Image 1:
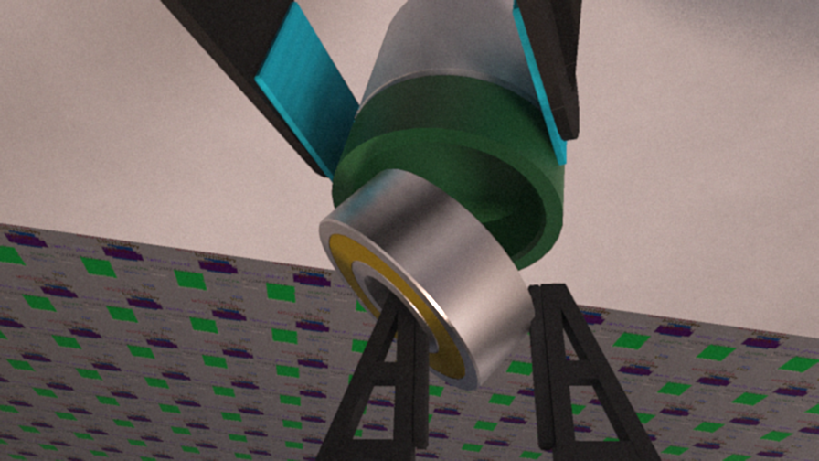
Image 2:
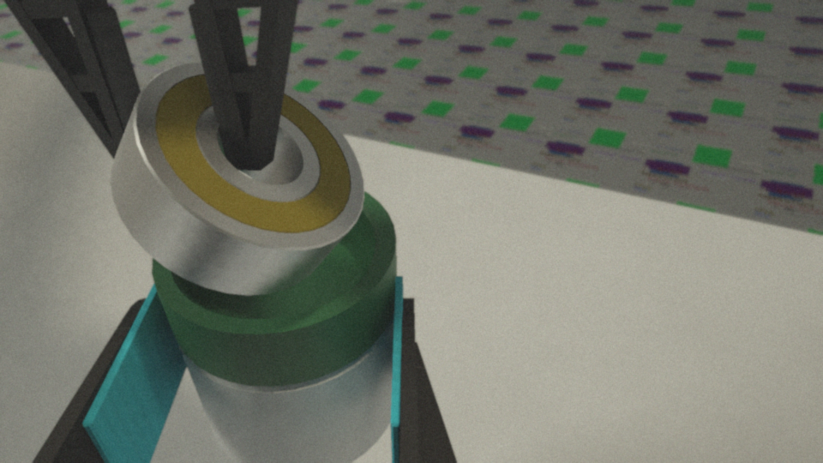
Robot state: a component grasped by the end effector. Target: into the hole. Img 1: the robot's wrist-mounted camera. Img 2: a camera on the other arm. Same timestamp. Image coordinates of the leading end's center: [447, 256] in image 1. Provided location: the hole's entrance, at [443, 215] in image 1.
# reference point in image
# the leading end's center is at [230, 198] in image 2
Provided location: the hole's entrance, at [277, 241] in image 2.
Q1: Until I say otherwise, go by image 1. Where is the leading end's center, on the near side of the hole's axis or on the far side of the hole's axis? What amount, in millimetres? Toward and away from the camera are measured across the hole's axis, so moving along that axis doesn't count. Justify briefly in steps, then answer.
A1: Image 1: leading end at [447, 256], hole at [443, 215]
Image 2: leading end at [230, 198], hole at [277, 241]
Let g be the gap along the axis, d the offset away from image 1's camera, and s the offset to the right in image 1
s ≈ 2.0 mm
In image 1 it looks 6.5 mm out along the axis: 0.78 g + 0.62 d - 0.01 s = 6.5
In image 2 it looks -5.9 mm across the axis (right is positive): 0.68 d - 0.73 s = -5.9
Solving: g = 13.5 mm, d = -6.5 mm
Final answer: near side, 6.5 mm
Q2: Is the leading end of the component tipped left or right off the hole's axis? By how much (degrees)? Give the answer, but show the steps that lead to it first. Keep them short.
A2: Leading end at [447, 256]
10 mm back along its center line: [404, 297]
If it were straight, that would be at [438, 309]
The difference has a component of 35.2 px left
At about 6.41 px/mm, that's 35.2 / 6.41 = 5.5 mm
Its rear end leans asin(5.5 / 10) = 33° that way, so its leading end points right
Final answer: right, 33°
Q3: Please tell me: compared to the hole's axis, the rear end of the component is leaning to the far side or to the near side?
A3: far side
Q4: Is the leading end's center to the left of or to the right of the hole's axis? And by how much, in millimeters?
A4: right, 2.0 mm
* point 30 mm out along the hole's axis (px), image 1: [415, 362]
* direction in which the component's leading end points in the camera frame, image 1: [0.70, -0.63, 0.35]
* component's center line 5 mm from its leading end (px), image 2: [242, 179]
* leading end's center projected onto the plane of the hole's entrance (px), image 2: [246, 260]
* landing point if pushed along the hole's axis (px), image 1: [458, 195]
